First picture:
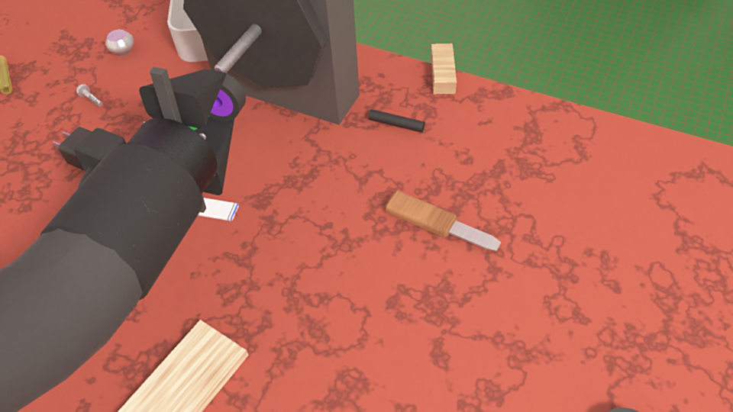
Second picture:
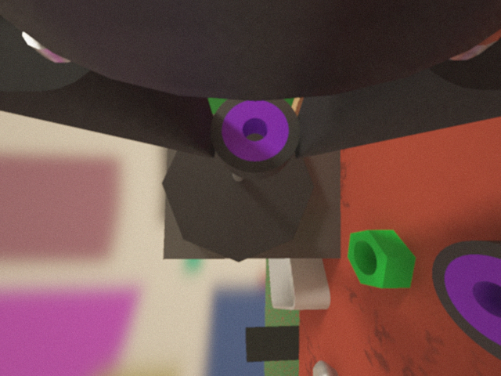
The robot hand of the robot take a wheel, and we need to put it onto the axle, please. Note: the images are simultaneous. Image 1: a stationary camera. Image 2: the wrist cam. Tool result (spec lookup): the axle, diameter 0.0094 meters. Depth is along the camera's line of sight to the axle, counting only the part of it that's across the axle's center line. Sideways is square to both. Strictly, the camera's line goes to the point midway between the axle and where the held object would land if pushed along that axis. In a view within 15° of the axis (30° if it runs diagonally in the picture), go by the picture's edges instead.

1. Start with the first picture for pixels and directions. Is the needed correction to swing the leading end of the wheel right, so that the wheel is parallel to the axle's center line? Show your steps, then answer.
Leading end at (223, 90)
10 mm back along its center line: (217, 98)
If it were straight, that would be at (216, 99)
The difference has a component of 0.7 px right
At about 1.4 px/mm, that's 0.7 / 1.4 = 0.5 mm
Its back end leans asin(0.5 / 10) = 3° that way, so its leading end points left
Answer: Yes

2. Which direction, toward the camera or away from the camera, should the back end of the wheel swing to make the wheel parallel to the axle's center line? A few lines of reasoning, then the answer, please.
Leading end at (223, 90)
10 mm back along its center line: (217, 98)
If it were straight, that would be at (216, 99)
The difference has a component of 1.1 px toward the camera
At about 0.72 px/mm, that's 1.1 / 0.72 = 1.5 mm
Its back end leans asin(1.5 / 10) = 9° that way, so its leading end points away from the camera
Answer: Away
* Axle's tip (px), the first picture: (219, 71)
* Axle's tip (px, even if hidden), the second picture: (238, 164)
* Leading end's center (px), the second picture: (254, 143)
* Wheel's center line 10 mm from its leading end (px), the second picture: (255, 133)
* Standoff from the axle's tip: 10.3 mm
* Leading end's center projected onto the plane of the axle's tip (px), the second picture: (253, 148)
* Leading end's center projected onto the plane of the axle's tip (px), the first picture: (230, 82)
